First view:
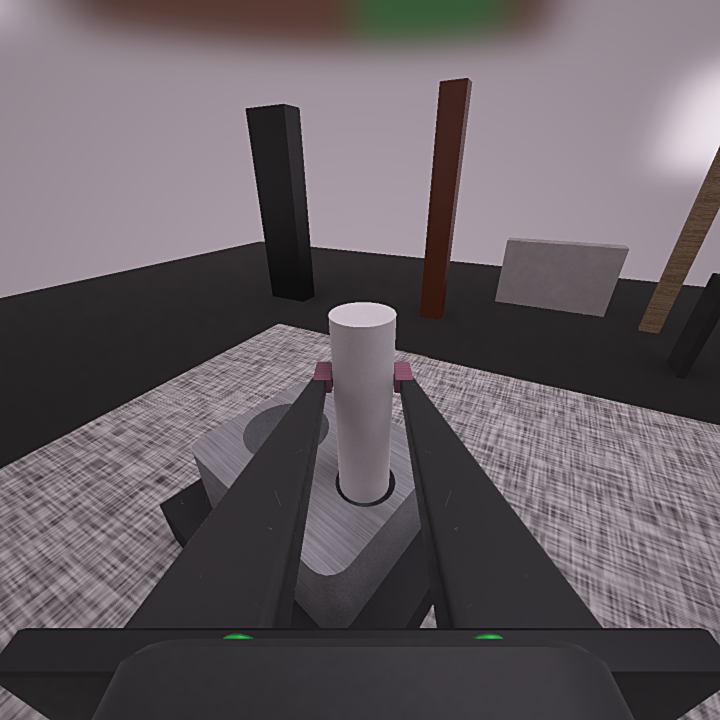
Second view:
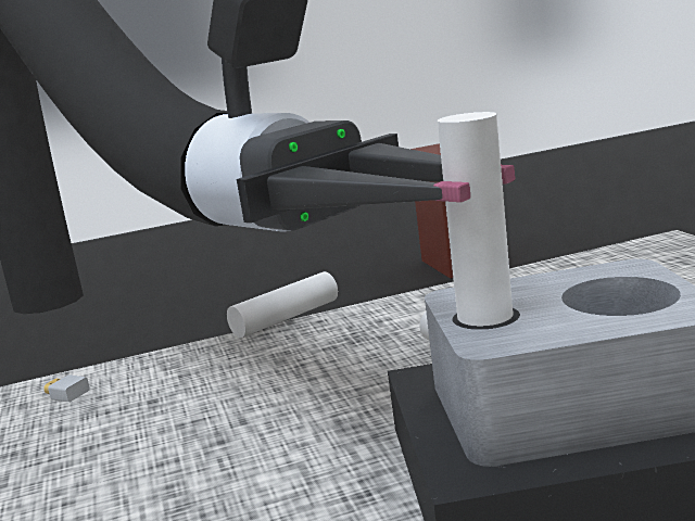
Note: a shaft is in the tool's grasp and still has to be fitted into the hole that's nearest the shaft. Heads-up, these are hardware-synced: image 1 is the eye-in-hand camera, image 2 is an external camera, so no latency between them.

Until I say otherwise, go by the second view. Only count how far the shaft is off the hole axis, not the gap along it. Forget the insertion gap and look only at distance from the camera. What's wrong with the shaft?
Too far from the camera.
